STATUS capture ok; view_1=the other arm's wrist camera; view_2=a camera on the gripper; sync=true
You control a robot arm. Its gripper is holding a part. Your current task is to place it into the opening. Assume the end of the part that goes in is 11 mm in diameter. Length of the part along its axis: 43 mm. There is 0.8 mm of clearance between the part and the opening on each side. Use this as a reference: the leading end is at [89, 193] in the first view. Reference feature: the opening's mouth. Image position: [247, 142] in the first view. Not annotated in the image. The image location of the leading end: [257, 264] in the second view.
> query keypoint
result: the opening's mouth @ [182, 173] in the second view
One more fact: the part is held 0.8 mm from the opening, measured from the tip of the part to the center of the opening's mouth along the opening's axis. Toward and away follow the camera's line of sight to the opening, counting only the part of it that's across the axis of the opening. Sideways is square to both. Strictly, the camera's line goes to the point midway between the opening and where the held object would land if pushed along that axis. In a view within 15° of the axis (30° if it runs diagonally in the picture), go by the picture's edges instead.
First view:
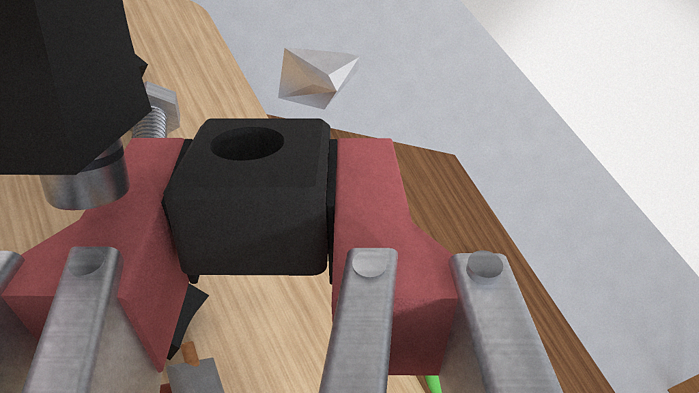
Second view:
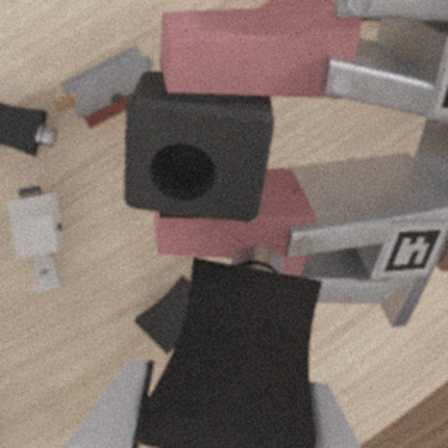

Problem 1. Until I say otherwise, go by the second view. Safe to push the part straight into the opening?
No. Tilt the part's tail end 6.8° right, pivoting on its leading end. Shift the part 15.7 mm left and 20.8 mm toward the camera. Then guide it straight in.
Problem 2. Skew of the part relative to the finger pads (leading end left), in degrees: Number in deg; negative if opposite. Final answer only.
-6.9
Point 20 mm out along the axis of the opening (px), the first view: [233, 22]
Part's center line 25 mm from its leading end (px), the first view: [44, 7]
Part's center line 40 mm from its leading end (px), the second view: [226, 428]
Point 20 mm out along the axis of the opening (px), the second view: [169, 239]
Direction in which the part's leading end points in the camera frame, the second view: [0.26, -0.49, 0.83]
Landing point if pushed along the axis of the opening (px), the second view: [257, 261]
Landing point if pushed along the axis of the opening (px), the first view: [91, 197]
